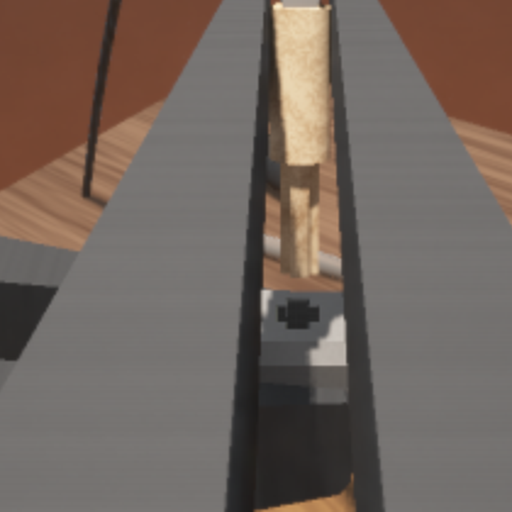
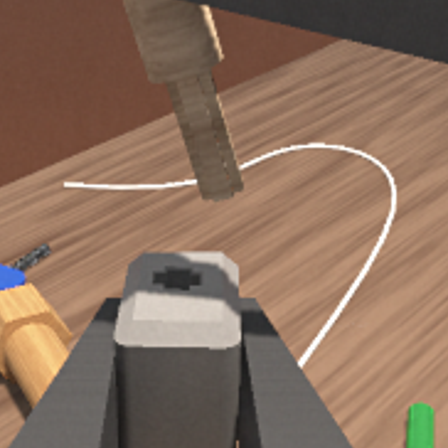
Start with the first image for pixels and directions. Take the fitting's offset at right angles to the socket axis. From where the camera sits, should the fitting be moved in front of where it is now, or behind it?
behind
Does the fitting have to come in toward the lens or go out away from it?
out
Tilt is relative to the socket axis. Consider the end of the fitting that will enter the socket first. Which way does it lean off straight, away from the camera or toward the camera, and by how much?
Toward the camera, 17.0°
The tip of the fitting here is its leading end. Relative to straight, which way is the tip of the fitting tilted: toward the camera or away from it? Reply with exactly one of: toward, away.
toward
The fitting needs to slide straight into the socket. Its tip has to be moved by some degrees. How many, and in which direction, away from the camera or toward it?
17.0 degrees, away from the camera.
